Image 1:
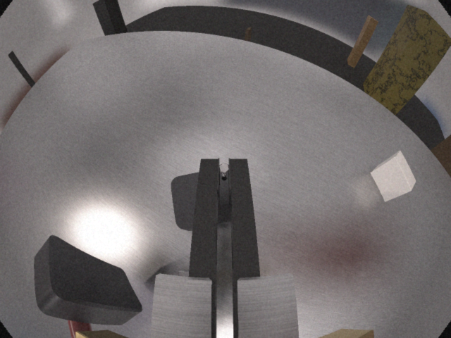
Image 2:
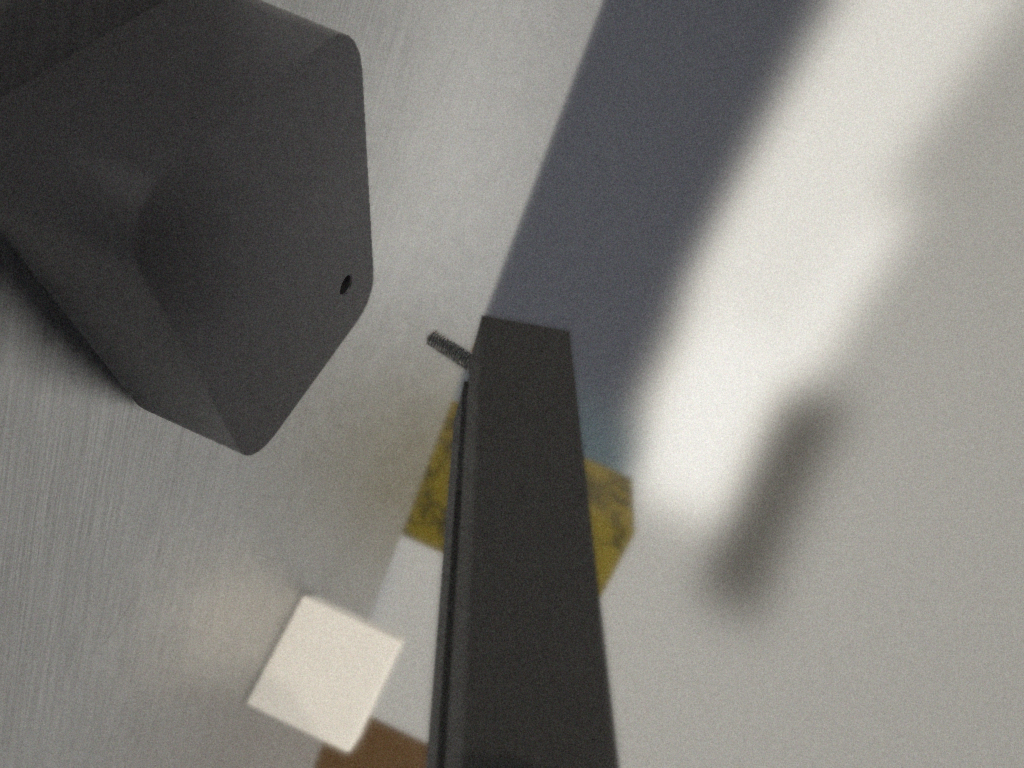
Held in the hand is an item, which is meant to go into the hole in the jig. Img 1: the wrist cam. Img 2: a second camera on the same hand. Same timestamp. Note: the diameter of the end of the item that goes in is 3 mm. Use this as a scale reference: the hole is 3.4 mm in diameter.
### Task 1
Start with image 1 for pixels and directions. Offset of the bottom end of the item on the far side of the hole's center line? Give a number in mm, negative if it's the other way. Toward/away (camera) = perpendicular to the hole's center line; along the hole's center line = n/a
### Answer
-3.6
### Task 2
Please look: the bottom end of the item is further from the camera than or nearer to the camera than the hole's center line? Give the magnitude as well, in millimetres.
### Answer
nearer, 3.6 mm
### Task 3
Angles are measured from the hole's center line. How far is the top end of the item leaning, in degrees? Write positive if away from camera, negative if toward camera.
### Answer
-13°
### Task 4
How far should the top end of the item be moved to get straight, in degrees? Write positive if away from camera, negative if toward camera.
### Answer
+13°
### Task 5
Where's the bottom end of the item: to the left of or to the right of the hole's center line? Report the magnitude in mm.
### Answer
left, 0.4 mm
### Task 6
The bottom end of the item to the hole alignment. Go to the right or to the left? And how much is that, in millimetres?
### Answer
right, 0.4 mm
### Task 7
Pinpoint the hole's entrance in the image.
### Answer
(224, 178)
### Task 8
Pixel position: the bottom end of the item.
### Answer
(223, 174)
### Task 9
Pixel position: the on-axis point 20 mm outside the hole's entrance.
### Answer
(224, 166)
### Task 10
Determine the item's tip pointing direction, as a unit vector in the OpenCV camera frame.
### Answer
[-0.02, 0.19, 0.98]
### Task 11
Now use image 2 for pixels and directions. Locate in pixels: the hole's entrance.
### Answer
(346, 285)
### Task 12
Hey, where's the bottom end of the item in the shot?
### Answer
(431, 336)
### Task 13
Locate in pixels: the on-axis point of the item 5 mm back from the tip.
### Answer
(456, 353)
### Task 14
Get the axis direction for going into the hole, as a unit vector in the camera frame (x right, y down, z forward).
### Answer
[-0.92, -0.40, 0.06]
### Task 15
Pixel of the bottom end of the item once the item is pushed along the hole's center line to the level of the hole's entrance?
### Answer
(334, 295)
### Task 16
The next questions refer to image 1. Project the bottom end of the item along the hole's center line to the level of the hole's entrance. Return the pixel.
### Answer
(223, 183)
